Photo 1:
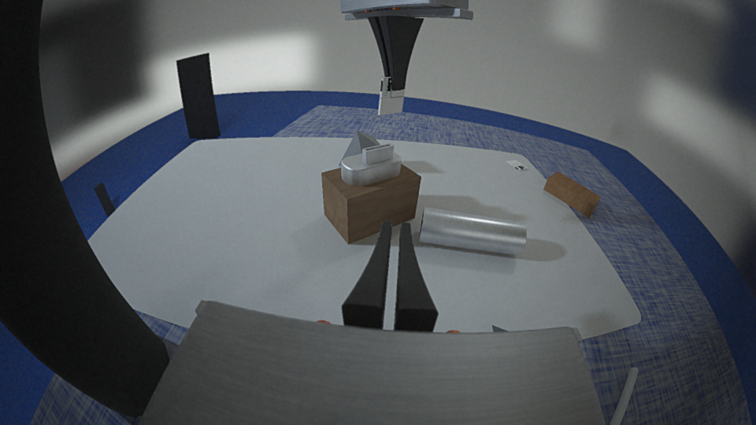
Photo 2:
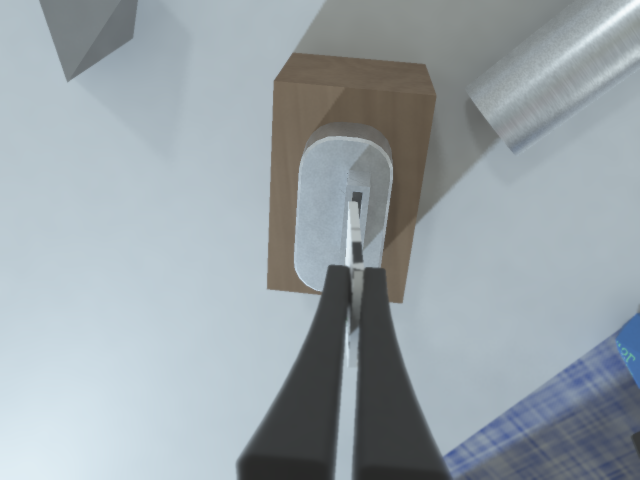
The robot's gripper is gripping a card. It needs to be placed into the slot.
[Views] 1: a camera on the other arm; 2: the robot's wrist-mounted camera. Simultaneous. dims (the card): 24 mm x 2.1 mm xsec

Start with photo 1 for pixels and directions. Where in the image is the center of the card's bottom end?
(390, 113)
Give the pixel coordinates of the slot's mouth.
(378, 147)
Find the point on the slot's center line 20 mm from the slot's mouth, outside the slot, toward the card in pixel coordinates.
(379, 125)
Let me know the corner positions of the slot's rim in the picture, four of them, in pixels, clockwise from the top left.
(365, 149), (389, 144), (391, 145), (367, 150)
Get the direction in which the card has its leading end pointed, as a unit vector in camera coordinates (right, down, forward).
[-0.09, 0.76, 0.64]
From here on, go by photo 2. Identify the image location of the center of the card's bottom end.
(350, 245)
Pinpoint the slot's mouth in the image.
(353, 230)
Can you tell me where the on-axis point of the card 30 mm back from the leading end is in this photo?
(354, 315)
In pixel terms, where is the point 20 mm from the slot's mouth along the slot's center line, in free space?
(351, 263)
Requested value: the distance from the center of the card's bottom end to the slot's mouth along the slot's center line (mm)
29.3 mm
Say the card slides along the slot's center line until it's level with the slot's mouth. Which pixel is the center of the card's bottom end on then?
(354, 198)
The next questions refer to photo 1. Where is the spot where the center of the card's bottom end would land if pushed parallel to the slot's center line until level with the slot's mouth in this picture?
(387, 144)
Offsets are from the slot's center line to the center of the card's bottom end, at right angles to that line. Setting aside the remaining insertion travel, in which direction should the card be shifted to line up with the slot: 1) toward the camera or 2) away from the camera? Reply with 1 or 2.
1
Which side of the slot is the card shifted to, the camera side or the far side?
The far side, 6.7 mm.
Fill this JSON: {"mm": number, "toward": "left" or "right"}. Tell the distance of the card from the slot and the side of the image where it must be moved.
{"mm": 8.0, "toward": "left"}
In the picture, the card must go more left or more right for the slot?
More left
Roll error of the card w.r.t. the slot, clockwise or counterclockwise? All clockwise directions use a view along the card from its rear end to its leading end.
counterclockwise
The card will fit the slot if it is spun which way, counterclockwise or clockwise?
clockwise
